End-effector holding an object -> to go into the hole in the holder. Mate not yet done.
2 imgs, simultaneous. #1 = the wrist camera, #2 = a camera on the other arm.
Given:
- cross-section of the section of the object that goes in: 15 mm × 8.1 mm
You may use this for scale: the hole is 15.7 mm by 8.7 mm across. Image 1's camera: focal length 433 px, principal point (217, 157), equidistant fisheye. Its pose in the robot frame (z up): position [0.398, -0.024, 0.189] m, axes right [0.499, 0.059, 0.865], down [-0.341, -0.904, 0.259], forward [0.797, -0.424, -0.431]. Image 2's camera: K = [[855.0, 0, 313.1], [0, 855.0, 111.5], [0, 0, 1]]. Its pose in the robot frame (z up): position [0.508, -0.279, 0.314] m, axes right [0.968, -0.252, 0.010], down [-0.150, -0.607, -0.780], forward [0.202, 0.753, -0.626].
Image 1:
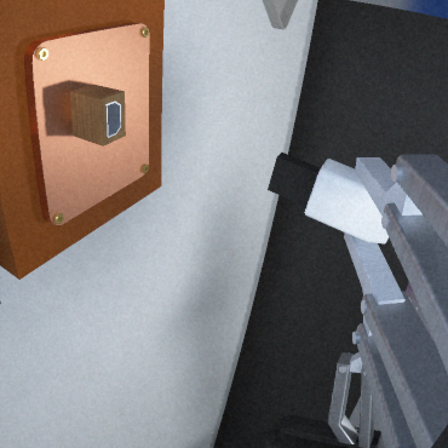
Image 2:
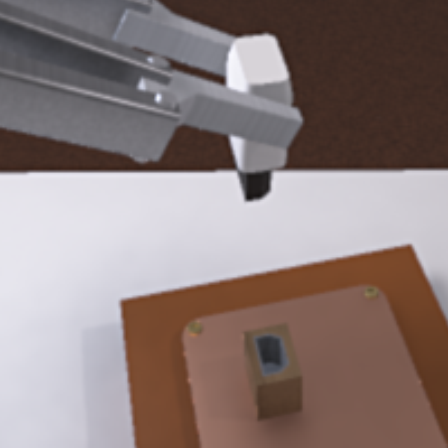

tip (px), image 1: (275, 169)
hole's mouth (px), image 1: (113, 118)
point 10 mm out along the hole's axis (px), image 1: (129, 123)
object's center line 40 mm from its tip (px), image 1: (372, 210)
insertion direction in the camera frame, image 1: [-0.86, -0.26, 0.43]
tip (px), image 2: (253, 180)
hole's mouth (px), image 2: (271, 353)
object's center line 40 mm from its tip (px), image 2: (259, 84)
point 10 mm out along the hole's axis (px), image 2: (271, 336)
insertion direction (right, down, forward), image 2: [-0.01, 0.78, 0.63]
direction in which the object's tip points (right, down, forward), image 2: [-0.09, 0.69, 0.72]
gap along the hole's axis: 85.9 mm
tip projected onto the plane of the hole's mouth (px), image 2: (261, 355)
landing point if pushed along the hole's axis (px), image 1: (108, 120)

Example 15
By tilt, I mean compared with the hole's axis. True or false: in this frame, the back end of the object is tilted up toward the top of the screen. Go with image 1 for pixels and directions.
False

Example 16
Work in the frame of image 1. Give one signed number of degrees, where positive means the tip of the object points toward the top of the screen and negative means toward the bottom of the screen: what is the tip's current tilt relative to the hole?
6

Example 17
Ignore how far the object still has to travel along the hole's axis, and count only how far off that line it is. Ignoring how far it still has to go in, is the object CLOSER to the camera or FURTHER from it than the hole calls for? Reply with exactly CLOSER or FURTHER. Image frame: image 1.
CLOSER

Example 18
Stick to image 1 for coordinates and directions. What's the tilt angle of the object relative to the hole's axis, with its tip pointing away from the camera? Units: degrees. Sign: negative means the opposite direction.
-6
